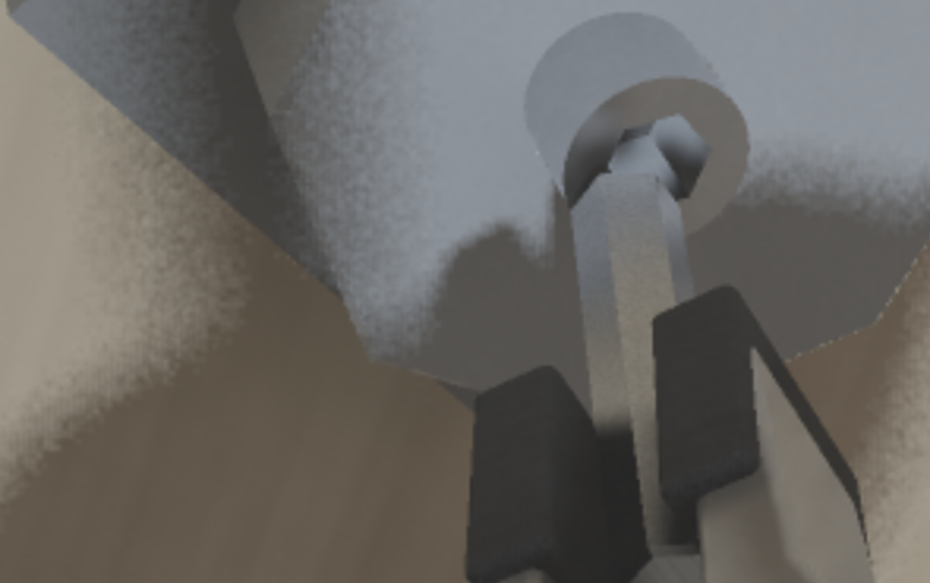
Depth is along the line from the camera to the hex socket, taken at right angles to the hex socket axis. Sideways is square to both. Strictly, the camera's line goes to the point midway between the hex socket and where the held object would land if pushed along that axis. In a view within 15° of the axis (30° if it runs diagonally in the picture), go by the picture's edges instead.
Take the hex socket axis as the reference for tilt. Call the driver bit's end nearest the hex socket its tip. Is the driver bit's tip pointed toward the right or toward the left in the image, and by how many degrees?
Toward the right, 15°
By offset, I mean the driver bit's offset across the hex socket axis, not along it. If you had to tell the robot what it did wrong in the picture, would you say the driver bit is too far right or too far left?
I'd say it's too far left.
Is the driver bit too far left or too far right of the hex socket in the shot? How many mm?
Left, 3 mm
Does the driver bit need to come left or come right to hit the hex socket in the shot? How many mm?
Right, 3 mm
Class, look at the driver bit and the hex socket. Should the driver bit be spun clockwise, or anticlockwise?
anticlockwise
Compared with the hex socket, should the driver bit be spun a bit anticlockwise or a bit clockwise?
anticlockwise
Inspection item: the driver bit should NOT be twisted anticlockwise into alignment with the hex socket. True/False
False
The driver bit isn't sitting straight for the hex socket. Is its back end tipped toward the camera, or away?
Away
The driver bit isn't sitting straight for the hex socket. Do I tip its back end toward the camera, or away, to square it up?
Toward
